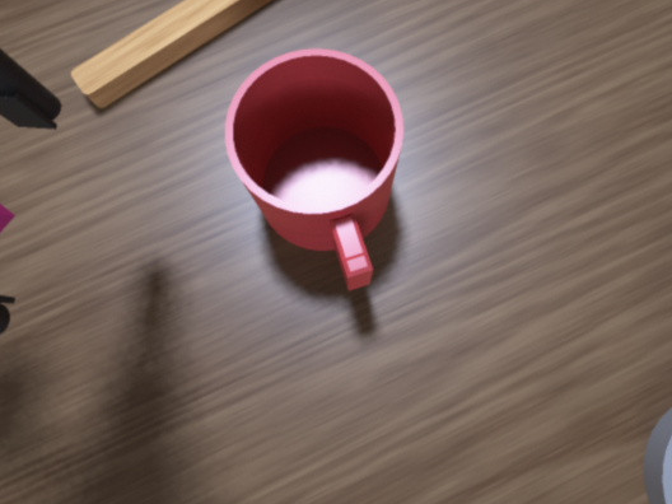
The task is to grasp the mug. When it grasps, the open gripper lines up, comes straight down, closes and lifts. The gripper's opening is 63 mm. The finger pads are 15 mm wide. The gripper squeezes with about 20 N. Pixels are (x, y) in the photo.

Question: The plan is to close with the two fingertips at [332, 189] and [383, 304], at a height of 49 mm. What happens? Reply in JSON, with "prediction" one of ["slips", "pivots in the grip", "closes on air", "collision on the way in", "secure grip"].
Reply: {"prediction": "secure grip"}
